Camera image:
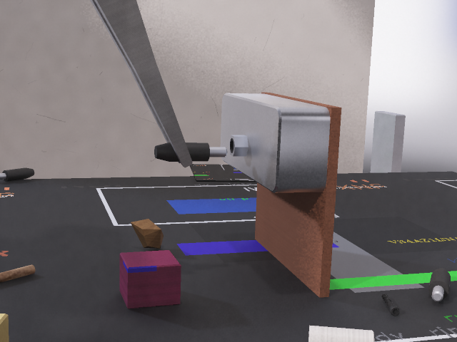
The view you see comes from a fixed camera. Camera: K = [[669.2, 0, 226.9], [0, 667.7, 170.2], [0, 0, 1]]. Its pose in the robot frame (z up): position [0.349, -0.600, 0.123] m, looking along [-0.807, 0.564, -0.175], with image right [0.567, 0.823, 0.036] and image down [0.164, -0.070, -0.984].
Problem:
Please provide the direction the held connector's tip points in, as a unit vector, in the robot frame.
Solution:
[0.27, 0.96, -0.01]
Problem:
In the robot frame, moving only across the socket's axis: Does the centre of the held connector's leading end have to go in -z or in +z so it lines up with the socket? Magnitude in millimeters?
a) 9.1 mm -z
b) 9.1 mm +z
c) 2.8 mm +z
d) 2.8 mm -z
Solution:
c
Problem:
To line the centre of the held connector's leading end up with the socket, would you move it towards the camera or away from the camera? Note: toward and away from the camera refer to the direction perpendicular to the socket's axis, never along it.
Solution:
Away
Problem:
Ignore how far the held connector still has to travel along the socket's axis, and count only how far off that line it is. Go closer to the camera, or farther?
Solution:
Farther.
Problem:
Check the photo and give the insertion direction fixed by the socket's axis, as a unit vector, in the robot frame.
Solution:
[0.33, 0.94, 0.00]
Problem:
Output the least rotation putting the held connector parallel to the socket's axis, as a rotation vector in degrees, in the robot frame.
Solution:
[1, 0, -4]
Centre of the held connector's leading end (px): [226, 152]
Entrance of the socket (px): [231, 145]
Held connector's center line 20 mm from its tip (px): [191, 152]
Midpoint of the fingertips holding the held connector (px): [185, 163]
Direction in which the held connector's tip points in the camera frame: [0.94, -0.01, 0.33]
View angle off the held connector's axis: 71 degrees
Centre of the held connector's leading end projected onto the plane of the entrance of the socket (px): [234, 152]
